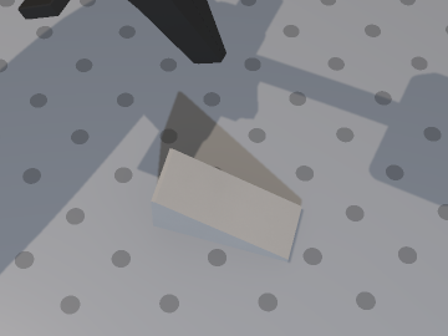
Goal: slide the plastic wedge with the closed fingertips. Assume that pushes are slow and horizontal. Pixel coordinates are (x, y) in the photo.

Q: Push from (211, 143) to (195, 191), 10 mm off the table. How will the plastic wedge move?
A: It slides, and turns counterclockwise by about 15° (seen from above).

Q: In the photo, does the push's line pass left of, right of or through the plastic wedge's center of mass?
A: Left of it

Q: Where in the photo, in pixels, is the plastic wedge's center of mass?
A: (210, 204)
